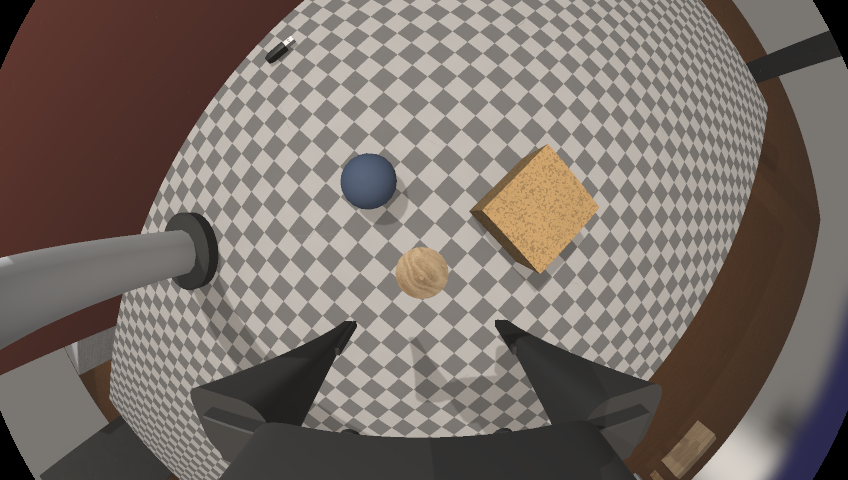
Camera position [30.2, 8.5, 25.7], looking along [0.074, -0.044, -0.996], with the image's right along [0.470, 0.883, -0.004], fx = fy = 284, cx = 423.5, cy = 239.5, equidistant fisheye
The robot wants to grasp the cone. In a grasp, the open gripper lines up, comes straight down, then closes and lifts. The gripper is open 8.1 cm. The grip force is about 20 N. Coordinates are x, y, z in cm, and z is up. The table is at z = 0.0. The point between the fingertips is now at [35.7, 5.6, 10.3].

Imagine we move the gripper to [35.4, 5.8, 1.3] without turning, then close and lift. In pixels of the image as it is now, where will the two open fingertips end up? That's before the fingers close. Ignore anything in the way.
[380, 282] and [471, 282]

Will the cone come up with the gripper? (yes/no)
no

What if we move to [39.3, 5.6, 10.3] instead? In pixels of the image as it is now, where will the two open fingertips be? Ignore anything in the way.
[387, 371] and [516, 366]

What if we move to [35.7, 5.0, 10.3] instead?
[348, 327] and [485, 327]

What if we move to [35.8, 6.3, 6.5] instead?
[376, 301] and [490, 300]

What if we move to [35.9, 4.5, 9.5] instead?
[345, 328] and [475, 328]

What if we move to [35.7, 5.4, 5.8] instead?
[368, 302] and [477, 302]

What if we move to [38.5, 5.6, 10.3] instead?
[380, 361] and [511, 357]

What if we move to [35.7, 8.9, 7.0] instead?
[408, 285] and [524, 283]

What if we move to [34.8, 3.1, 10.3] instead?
[314, 326] and [448, 329]
